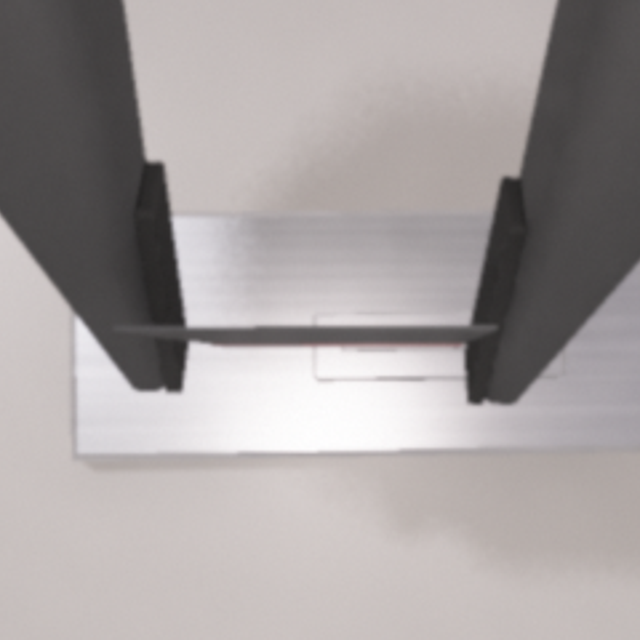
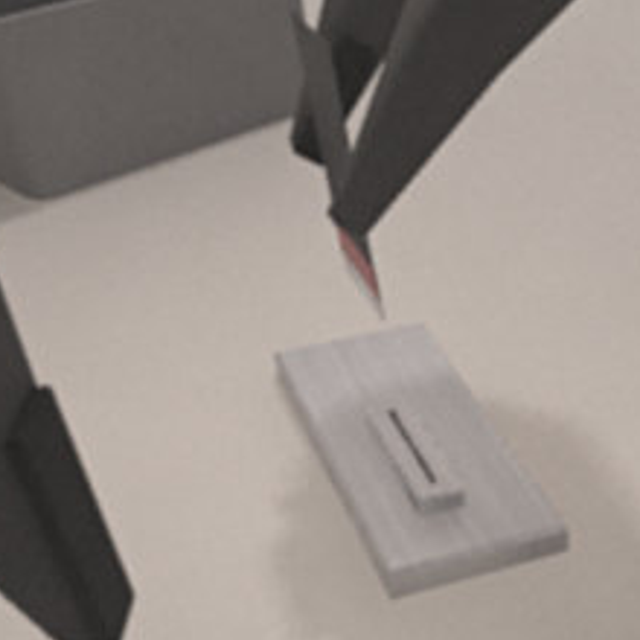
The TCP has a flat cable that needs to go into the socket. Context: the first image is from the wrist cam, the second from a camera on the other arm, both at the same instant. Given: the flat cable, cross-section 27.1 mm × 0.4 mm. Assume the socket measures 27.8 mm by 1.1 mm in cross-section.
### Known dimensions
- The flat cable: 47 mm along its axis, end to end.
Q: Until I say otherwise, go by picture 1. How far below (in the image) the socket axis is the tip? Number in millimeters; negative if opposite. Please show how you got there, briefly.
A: Tip at (342, 345), socket at (439, 344)
Gap along the axis ≈ 26.5 mm
Pushed straight in, it lands at (339, 363)
Its miss has a component of 18.5 px toward the bottom of the picture
Scale that way ≈ 6.95 px/mm
Offset = 18.5 / 6.95 = 2.7 mm
Answer: +2.7

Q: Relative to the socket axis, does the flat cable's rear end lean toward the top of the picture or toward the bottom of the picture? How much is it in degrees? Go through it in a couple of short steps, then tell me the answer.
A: Tip at (342, 345)
30 mm back along its center line: (322, 336)
If it were straight, that would be at (346, 313)
The difference has a component of 22.5 px toward the bottom of the picture
At about 11.44 px/mm, that's 22.5 / 11.44 = 2.0 mm
Its rear end leans asin(2.0 / 30) = 4° that way, so its tip points toward the top of the picture
Answer: 4° down

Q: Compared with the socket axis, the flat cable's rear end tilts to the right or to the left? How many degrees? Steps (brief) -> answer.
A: Tip at (342, 345)
30 mm back along its center line: (322, 336)
If it were straight, that would be at (346, 313)
The difference has a component of 24.4 px to the left
At about 11.49 px/mm, that's 24.4 / 11.49 = 2.1 mm
Its rear end leans asin(2.1 / 30) = 4° that way, so its tip points to the right
Answer: 4° left

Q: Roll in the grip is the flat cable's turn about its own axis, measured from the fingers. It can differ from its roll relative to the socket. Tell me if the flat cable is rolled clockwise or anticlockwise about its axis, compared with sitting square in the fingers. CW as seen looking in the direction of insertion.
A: anticlockwise

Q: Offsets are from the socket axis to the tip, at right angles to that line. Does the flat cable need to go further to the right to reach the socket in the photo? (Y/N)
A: Y

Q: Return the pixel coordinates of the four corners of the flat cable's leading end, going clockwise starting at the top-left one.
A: (232, 344), (452, 343), (452, 347), (232, 348)

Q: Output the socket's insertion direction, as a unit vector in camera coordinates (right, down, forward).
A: [-0.03, 0.04, 1.00]

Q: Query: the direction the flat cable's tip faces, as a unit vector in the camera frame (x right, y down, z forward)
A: [0.04, -0.03, 1.00]

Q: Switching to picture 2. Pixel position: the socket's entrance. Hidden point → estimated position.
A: (411, 444)

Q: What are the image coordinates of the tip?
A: (364, 293)

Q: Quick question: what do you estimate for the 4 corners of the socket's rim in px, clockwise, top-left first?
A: (387, 410), (392, 409), (437, 481), (431, 482)

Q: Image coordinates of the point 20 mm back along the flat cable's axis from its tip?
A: (342, 189)

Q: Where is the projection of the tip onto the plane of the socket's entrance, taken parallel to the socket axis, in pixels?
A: (378, 410)
